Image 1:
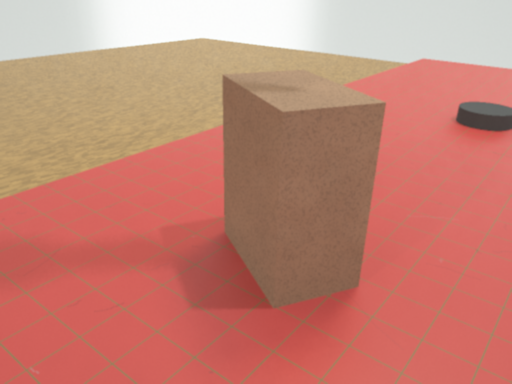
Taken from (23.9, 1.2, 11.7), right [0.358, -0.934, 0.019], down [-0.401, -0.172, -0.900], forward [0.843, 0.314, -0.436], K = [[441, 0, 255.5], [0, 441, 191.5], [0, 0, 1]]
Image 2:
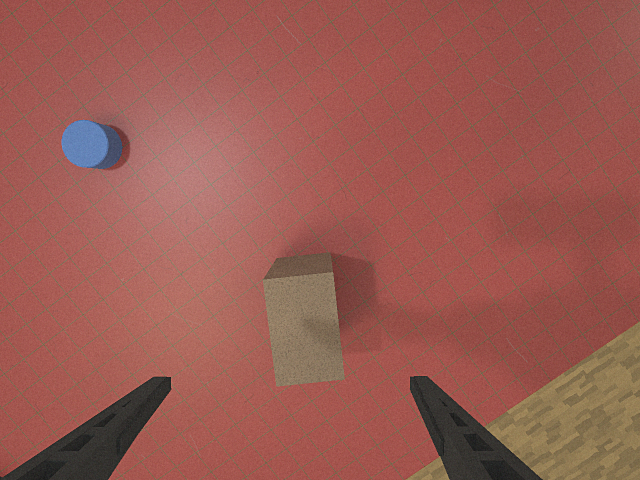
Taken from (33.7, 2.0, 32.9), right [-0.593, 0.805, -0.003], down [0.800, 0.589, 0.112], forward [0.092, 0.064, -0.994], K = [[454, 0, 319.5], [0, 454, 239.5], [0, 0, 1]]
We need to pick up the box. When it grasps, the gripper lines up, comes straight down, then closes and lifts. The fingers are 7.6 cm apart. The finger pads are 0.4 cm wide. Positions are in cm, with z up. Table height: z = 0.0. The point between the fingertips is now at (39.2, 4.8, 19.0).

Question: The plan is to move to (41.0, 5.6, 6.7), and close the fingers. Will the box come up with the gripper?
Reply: Yes.

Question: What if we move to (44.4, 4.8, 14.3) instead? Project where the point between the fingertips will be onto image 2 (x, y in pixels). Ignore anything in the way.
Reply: (228, 427)

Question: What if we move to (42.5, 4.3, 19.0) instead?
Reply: (216, 451)

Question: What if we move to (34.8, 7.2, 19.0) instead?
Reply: (434, 314)

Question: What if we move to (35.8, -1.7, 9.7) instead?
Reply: (237, 179)

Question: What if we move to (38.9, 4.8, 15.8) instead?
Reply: (299, 340)

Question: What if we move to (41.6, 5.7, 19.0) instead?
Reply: (269, 455)

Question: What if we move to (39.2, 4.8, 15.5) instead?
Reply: (296, 345)
